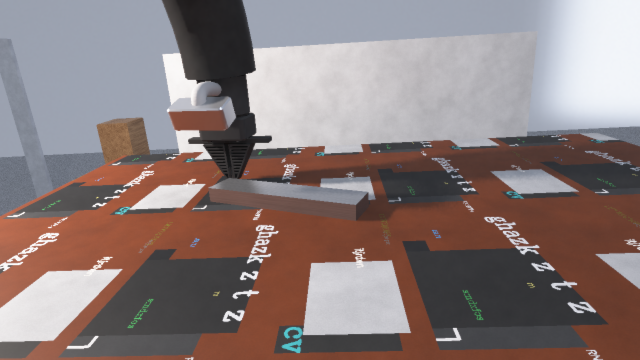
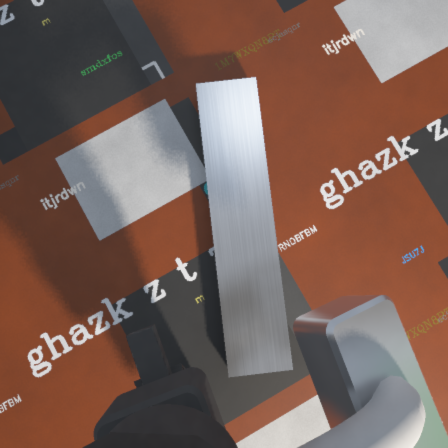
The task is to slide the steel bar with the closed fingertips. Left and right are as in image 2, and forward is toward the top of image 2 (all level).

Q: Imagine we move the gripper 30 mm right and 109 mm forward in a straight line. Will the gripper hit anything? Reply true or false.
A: true
